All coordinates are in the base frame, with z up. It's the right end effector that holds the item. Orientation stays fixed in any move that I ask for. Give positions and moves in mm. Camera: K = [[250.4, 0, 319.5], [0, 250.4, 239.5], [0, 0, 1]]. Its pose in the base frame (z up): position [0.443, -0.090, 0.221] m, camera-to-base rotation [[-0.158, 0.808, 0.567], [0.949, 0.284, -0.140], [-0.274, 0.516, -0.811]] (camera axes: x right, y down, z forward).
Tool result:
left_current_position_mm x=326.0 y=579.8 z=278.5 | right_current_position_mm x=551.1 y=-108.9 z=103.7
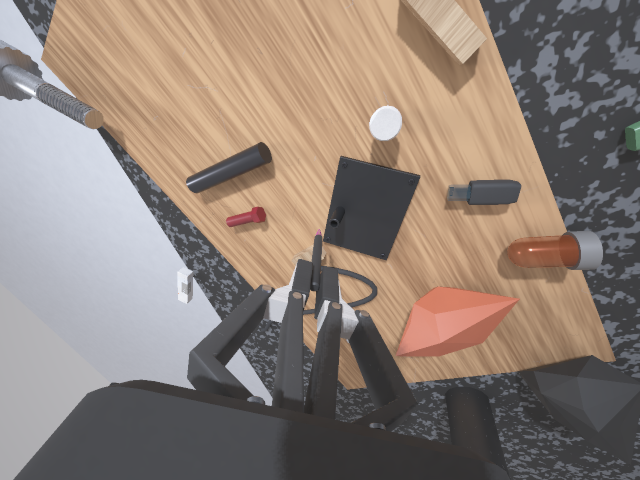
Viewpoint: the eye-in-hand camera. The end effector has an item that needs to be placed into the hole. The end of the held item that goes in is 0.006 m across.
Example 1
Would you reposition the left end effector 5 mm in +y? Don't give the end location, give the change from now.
x=0.0 y=5.0 z=0.0
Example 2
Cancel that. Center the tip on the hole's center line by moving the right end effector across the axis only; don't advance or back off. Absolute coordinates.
x=546.7 y=-98.5 z=103.7
